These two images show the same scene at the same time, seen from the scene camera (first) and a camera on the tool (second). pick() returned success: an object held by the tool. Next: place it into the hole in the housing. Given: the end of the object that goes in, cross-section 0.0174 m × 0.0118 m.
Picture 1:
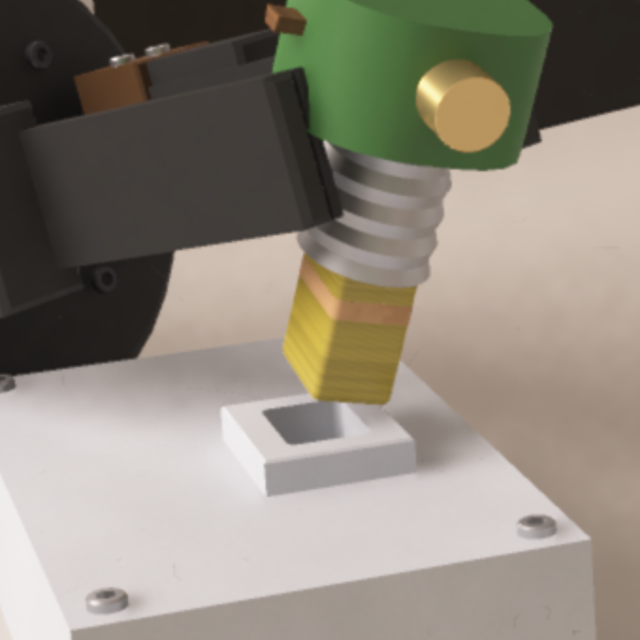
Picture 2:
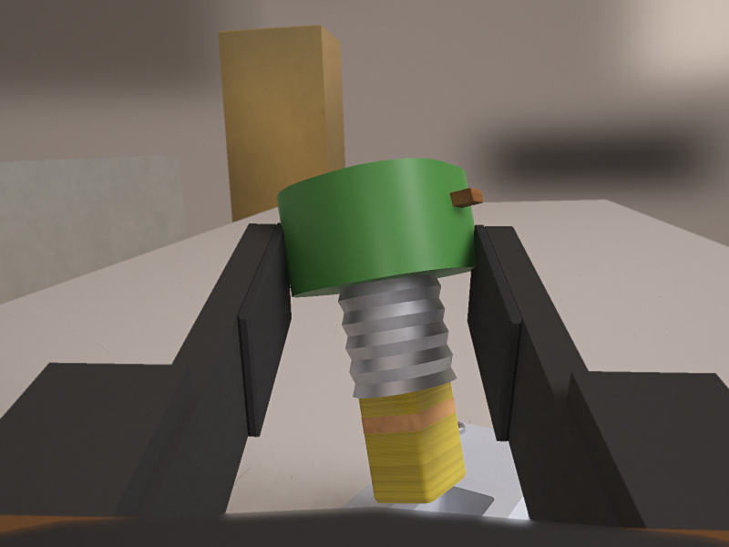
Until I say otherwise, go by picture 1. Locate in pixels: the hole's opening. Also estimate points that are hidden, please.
[315, 421]
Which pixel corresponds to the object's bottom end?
[334, 378]
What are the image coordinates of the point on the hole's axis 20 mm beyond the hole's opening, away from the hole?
[304, 286]
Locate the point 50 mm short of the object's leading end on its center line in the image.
[410, 49]
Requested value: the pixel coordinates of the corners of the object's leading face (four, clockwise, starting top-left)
[282, 352], [354, 357], [388, 405], [314, 400]
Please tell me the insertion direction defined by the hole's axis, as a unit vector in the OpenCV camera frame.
[0.05, 0.96, 0.26]
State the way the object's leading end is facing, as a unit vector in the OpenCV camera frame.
[-0.23, 0.92, 0.32]
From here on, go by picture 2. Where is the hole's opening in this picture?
[449, 511]
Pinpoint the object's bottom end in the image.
[422, 489]
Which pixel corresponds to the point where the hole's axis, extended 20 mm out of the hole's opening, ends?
[447, 412]
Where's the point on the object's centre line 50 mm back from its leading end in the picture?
[379, 229]
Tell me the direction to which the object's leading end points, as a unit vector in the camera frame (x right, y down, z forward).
[0.16, 0.98, -0.07]
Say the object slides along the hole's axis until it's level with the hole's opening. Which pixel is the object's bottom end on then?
[422, 513]
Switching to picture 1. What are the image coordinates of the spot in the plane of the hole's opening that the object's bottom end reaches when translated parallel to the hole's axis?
[337, 411]
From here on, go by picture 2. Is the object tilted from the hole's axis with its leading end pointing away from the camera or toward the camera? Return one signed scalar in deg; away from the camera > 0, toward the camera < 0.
-14.6
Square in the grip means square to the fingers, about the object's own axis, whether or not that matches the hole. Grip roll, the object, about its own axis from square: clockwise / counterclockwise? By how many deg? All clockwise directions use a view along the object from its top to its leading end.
clockwise, 29.9°
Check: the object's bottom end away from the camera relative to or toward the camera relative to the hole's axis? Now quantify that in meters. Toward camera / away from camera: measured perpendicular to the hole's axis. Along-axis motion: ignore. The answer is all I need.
toward, 0.0009 m
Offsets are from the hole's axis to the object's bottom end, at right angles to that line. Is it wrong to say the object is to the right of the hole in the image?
Yes
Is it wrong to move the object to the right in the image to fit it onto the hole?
No
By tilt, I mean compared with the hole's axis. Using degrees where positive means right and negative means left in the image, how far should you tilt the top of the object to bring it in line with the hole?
8.6°
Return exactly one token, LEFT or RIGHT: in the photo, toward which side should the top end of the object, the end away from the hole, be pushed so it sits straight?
RIGHT
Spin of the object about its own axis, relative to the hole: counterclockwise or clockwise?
counterclockwise
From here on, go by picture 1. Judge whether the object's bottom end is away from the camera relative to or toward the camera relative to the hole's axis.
away
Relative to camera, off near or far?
Far
